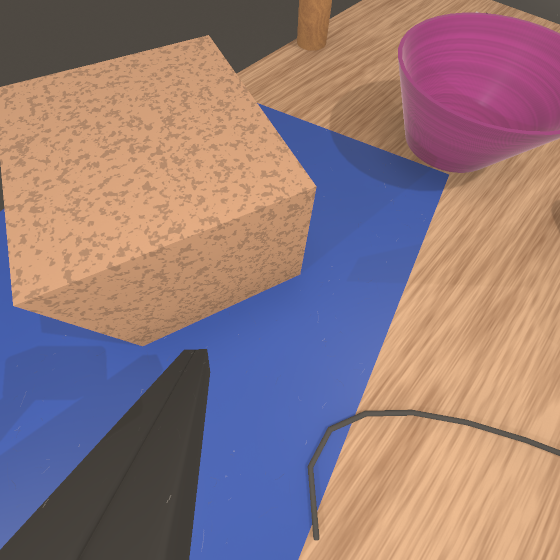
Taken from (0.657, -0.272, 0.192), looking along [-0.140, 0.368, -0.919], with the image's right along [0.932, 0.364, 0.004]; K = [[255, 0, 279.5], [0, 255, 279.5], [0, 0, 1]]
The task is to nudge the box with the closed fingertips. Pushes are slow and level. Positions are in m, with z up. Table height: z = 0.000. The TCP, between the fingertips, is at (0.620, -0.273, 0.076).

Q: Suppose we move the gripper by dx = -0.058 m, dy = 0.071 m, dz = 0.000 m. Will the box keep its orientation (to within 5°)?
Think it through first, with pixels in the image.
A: The push goes from (198, 359) to (168, 200).
In the image, it goes mostly up.
The center of mass is at (174, 198). Projected to the push's height, it's at (158, 168).
The push's line passes through the center of mass.
Pushing up, through the center of mass, slides it with almost no turn.
Answer: Yes.

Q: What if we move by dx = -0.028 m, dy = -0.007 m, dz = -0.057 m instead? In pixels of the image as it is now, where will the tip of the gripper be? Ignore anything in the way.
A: (180, 362)

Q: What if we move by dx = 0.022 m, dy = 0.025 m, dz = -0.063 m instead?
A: (270, 345)

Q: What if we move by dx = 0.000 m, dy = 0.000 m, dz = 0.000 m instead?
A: (199, 359)

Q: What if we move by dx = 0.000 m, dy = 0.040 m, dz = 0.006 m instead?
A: (235, 275)

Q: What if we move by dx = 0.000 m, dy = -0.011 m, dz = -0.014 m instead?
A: (195, 384)

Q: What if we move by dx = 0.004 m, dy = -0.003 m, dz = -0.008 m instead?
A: (207, 369)

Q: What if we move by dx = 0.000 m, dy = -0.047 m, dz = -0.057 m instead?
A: (187, 449)
